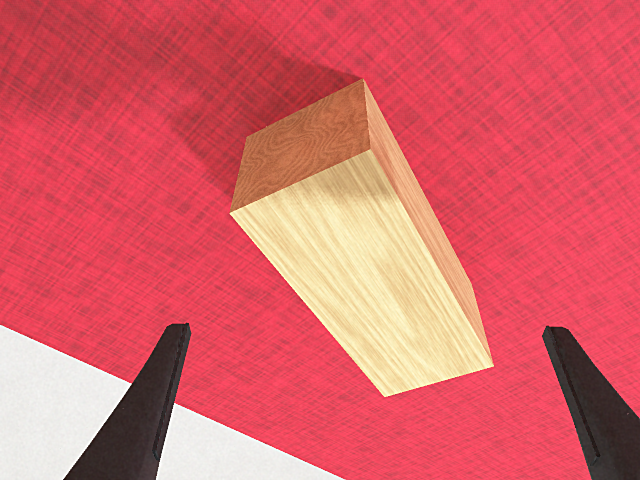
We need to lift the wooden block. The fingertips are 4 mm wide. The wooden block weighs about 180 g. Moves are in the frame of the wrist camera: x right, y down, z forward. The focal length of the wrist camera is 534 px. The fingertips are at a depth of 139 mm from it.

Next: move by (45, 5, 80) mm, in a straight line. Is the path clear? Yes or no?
No

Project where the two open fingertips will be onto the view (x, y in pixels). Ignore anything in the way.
(347, 307) and (572, 308)

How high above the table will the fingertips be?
38 mm

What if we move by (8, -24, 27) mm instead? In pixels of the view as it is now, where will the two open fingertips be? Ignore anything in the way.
(236, 236) and (532, 238)

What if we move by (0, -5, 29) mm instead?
(212, 297) and (504, 299)

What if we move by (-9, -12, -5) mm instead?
(151, 285) and (517, 287)

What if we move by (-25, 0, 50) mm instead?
(155, 304) and (414, 306)
